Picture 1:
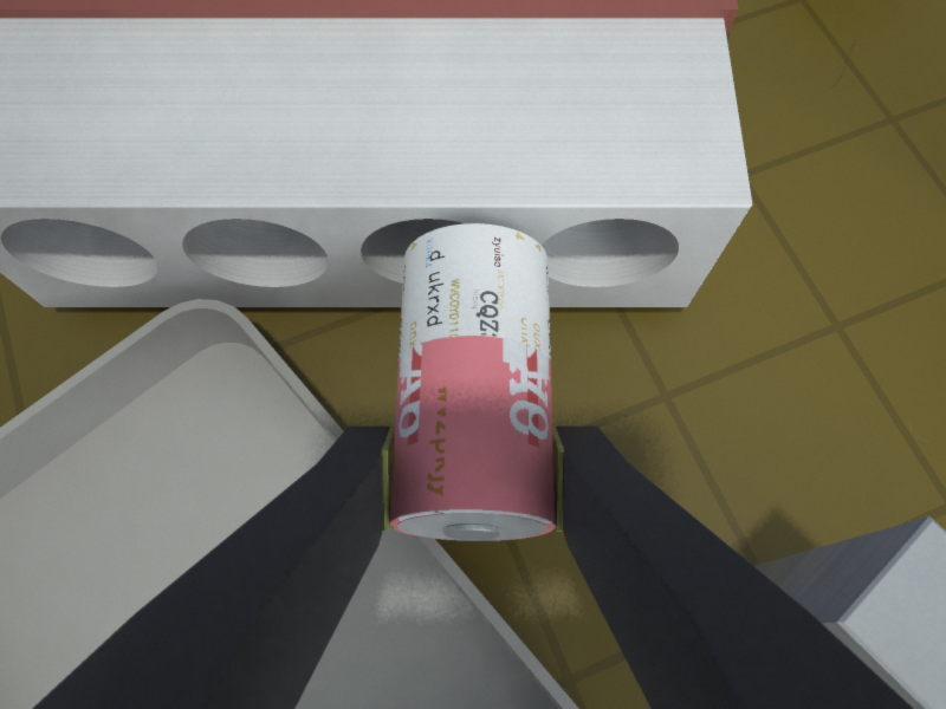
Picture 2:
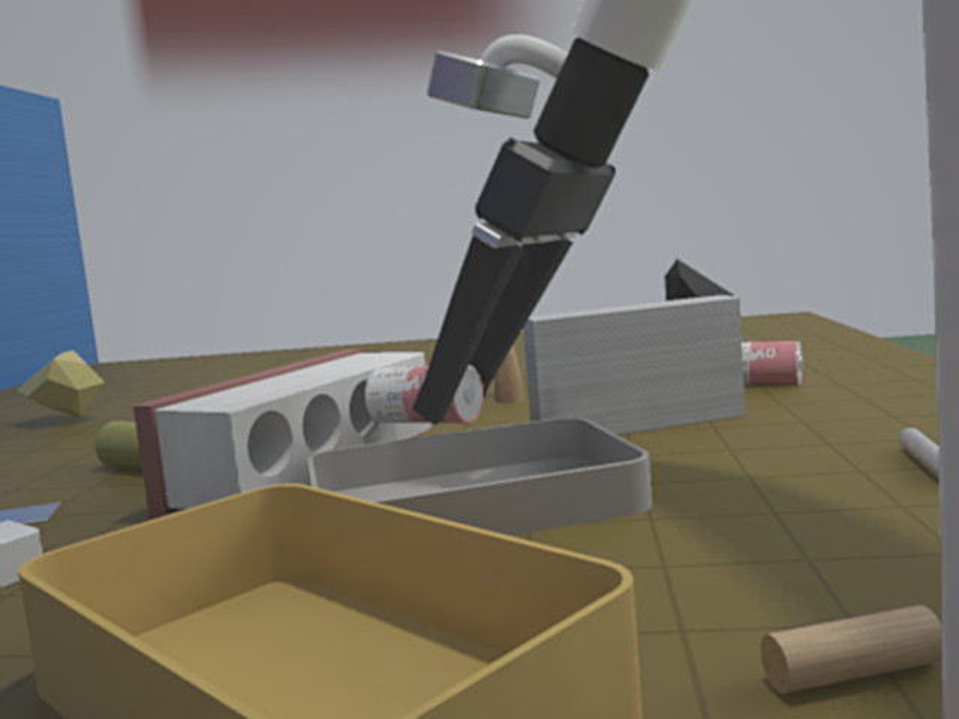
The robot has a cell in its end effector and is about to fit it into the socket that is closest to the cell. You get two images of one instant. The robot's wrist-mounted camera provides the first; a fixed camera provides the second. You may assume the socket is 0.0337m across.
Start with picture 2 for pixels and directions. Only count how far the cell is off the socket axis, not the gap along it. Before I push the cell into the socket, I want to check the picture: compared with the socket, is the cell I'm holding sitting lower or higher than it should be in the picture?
higher
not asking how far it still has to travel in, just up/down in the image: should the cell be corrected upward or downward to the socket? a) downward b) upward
a
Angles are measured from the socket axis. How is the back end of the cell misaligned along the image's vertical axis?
Tilted up
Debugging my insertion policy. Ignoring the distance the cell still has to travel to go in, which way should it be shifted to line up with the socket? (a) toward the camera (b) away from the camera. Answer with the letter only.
a
